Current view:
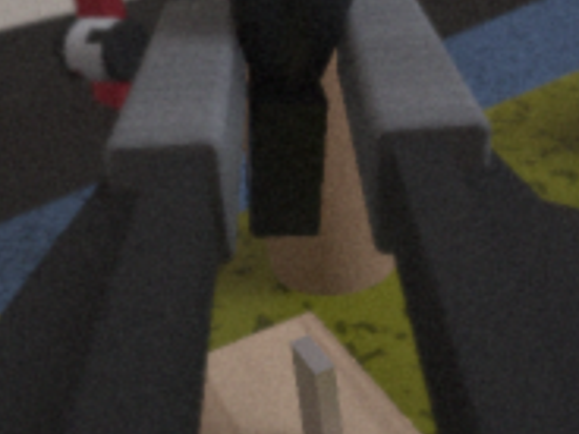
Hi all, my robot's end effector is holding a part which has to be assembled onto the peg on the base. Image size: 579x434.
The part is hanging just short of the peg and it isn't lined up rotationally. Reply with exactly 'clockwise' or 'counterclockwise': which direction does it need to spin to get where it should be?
counterclockwise
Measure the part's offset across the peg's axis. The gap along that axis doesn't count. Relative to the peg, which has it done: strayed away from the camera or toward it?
toward
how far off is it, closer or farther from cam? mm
closer, 1.6 mm
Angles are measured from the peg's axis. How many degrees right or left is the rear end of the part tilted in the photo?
9° right.
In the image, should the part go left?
No
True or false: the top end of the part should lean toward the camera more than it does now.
False
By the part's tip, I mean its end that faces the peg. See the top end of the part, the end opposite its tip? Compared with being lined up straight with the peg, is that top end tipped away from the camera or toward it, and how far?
Toward the camera, 4 degrees.
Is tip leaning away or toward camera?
away
